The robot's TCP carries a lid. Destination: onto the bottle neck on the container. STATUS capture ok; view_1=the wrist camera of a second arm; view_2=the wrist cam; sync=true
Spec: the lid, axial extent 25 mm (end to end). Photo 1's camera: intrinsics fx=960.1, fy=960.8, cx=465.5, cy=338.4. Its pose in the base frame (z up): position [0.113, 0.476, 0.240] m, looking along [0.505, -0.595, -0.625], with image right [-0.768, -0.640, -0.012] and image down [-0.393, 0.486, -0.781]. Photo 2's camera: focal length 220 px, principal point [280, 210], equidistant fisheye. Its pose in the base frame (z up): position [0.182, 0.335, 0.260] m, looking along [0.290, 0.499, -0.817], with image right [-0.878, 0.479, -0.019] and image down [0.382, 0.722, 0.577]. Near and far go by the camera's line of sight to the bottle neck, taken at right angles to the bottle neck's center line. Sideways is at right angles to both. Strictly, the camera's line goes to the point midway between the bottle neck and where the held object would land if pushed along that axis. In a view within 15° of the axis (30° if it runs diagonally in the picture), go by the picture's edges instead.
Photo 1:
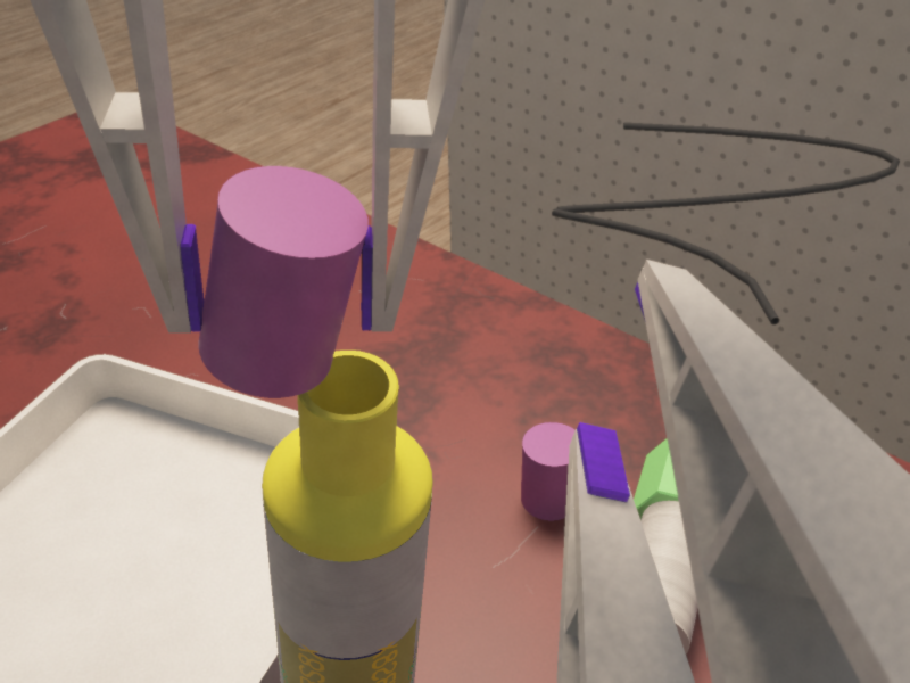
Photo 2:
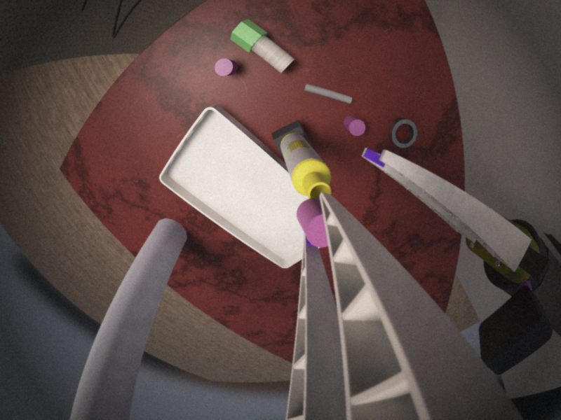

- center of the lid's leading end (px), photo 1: [266, 351]
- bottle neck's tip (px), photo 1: [348, 384]
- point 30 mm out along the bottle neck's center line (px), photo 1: [347, 219]
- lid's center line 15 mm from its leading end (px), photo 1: [282, 272]
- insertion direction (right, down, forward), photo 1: [-0.08, 0.73, 0.68]
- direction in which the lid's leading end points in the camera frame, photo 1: [-0.28, 0.72, 0.64]
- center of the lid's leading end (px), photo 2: [311, 212]
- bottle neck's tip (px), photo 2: [319, 193]
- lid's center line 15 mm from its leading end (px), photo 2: [318, 222]
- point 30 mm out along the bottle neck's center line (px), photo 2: [334, 221]
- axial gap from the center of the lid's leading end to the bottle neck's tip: 4.7 mm
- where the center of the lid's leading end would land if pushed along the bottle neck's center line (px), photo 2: [309, 208]
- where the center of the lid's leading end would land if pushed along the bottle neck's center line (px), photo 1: [268, 373]
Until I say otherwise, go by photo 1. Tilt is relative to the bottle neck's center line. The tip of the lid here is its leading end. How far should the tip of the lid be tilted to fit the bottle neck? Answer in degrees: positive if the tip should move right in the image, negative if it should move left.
+11°
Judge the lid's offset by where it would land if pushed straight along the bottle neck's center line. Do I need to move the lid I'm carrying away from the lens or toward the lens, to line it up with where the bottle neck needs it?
I need to move it toward the lens.
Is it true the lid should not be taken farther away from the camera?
Yes
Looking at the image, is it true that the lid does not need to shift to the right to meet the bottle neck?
No
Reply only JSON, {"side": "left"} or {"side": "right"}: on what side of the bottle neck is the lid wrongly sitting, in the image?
{"side": "left"}
